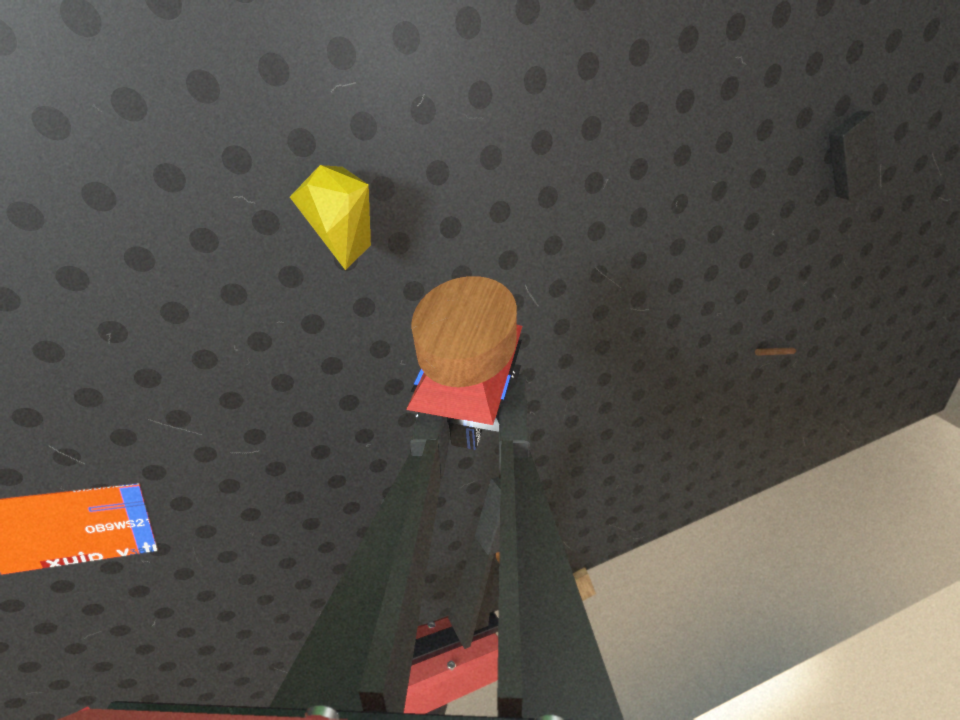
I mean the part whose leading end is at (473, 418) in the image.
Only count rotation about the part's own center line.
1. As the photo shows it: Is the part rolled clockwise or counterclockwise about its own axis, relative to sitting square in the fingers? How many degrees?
Clockwise, 12°
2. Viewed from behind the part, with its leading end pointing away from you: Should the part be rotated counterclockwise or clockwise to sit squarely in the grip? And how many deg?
Counterclockwise, 12°
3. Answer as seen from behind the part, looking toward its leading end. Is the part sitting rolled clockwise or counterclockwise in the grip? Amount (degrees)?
Clockwise, 12°
